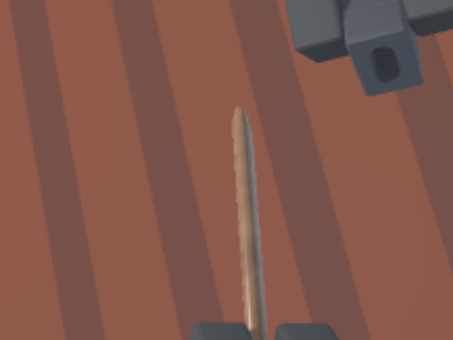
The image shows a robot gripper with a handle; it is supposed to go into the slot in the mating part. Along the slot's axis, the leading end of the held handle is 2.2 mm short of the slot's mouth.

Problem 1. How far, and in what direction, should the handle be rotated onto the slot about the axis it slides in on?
9.0 degrees counterclockwise

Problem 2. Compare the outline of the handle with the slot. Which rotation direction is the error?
Clockwise
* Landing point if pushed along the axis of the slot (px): x=241, y=105
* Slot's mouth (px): x=385, y=65

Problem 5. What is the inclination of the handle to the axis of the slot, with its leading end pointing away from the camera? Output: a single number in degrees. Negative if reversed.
-10.7

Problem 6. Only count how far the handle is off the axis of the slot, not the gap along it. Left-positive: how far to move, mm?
-27.5 mm

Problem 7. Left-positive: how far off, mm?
27.5 mm

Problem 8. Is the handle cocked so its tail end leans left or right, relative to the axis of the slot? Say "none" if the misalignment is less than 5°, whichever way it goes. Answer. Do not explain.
none
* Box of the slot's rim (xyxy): [368, 47, 401, 82]
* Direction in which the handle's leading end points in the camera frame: [0.04, -0.89, 0.45]
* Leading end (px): x=241, y=113

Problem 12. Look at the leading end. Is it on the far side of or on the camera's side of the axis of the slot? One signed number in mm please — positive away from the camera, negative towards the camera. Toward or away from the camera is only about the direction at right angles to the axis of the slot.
8.7

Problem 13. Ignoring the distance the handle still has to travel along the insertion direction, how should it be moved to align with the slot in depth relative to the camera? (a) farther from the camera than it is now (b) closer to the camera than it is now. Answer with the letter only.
b
